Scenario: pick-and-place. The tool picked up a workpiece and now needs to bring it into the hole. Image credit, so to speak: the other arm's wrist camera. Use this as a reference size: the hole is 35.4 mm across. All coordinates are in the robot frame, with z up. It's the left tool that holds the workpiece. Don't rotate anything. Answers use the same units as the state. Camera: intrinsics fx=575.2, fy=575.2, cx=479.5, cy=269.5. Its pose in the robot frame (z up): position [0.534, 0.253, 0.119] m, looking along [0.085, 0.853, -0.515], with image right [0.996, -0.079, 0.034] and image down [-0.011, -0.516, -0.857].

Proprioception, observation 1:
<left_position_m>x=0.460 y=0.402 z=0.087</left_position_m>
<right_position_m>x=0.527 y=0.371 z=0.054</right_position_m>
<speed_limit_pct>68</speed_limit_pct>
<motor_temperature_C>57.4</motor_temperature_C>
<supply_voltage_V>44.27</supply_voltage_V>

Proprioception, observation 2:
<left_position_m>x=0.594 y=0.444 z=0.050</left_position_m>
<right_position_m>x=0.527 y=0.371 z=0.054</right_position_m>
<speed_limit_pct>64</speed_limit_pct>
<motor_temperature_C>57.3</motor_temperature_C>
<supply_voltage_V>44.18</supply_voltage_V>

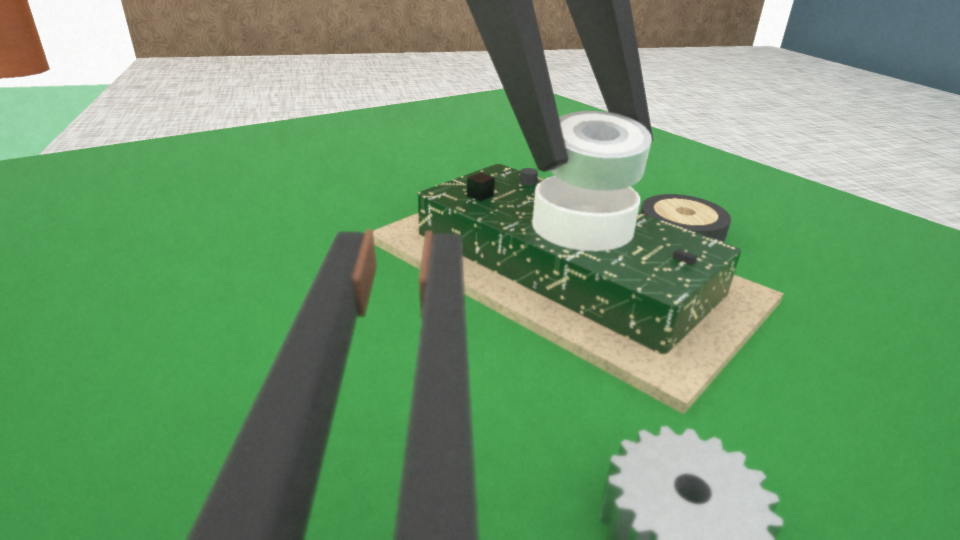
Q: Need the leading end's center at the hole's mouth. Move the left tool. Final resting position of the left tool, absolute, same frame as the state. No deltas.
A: x=0.592 y=0.441 z=0.040
